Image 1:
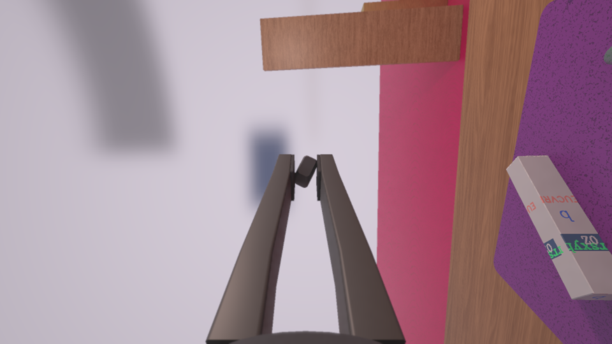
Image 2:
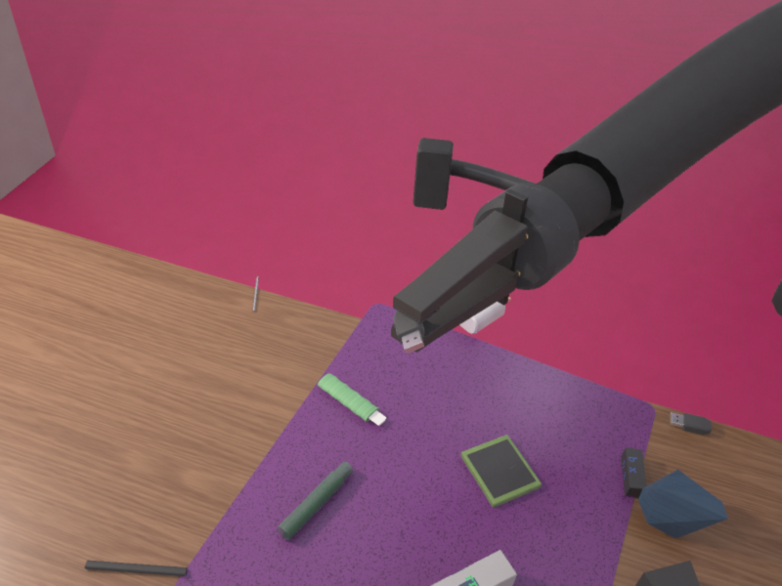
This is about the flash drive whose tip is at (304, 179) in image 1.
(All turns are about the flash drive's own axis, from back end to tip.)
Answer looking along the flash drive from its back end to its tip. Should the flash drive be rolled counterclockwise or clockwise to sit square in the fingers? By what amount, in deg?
26.0° counterclockwise
